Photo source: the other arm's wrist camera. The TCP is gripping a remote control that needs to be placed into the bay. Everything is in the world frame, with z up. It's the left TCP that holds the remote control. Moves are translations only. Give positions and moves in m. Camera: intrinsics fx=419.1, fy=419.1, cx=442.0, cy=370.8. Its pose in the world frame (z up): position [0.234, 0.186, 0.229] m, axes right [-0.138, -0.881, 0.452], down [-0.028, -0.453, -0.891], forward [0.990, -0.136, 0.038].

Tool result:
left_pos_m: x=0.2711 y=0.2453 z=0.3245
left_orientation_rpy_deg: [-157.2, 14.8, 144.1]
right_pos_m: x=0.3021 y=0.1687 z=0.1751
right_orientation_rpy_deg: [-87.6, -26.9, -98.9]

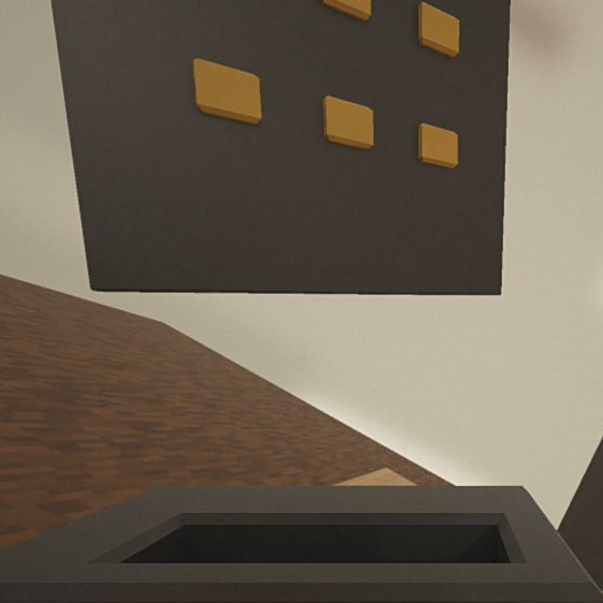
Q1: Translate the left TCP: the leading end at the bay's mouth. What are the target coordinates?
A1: x=0.2729 y=0.2322 z=0.2972
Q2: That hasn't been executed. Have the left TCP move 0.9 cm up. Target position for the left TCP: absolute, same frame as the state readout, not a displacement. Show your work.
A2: Now at x=0.2711 y=0.2453 z=0.3245
Move by x=0.0000 y=0.0000 z=0.0090
x: 0.2711 + 0.0000 = 0.2711
y: 0.2453 + 0.0000 = 0.2453
z: 0.3245 + 0.0090 = 0.3335
=> x=0.2711 y=0.2453 z=0.3335
